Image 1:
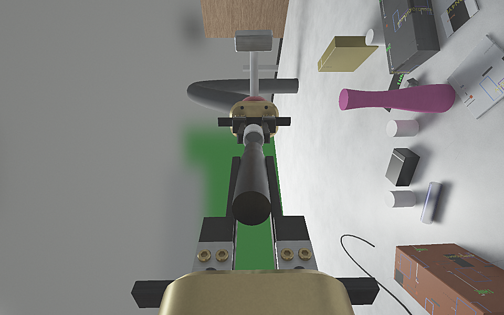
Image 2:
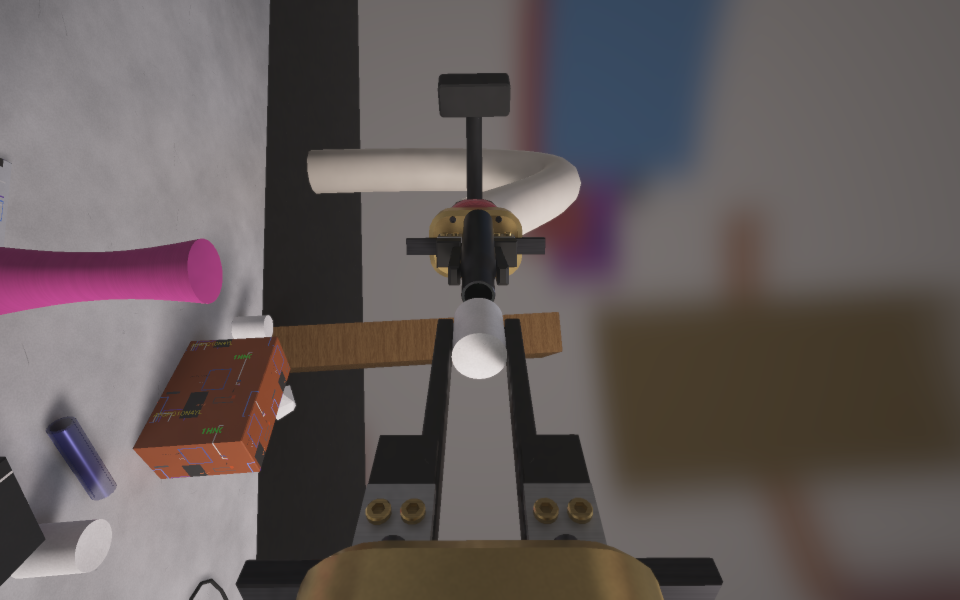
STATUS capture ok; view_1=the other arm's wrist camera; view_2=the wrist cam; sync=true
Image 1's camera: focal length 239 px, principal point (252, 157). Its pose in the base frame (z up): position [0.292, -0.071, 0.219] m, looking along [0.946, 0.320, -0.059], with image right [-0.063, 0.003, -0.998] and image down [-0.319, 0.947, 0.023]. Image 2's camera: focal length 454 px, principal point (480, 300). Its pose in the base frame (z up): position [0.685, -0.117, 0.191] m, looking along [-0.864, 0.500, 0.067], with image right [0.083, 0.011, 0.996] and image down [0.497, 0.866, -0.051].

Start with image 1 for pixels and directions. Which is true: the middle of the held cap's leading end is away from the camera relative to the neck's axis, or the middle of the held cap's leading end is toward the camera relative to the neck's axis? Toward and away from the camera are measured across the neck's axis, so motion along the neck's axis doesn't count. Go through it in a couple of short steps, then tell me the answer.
Image 1: leading end at (253, 140), neck at (253, 150)
Image 2: leading end at (478, 319), neck at (478, 295)
Let g be the gap along the axis, d the offset away from image 1's camera, and s the offset to the right in image 1
s ≈ -0.2 mm
In image 1 it looks 10.1 mm out along the axis: 0.29 g - 0.96 d = 10.1
In image 2 it looks 10.1 mm out along the axis: 0.49 g + 0.87 d + 0.04 s = 10.1
Solving: g = 25.6 mm, d = -2.8 mm
Answer: toward

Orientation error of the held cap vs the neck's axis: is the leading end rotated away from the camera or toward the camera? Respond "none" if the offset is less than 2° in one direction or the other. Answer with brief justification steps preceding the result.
Leading end at (253, 140)
20 mm back along its center line: (253, 135)
If it were straight, that would be at (253, 135)
The difference has a component of 0.5 px toward the camera
At about 0.91 px/mm, that's 0.5 / 0.91 = 0.5 mm
Its tail end leans asin(0.5 / 20) = 1° that way, so its leading end points away from the camera
Answer: none
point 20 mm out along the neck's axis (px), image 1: (253, 144)
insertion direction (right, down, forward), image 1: [-0.02, 0.32, -0.95]
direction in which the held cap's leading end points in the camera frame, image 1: [0.00, 0.35, -0.94]
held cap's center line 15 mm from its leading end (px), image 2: (479, 338)
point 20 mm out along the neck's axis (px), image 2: (478, 317)
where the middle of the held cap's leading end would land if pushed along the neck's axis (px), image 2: (478, 290)
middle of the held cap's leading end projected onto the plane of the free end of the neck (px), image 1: (253, 147)

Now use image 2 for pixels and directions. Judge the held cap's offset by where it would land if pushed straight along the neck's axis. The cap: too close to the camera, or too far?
Too close

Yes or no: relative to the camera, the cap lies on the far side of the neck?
No

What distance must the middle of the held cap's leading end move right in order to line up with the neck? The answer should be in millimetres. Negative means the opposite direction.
0.0
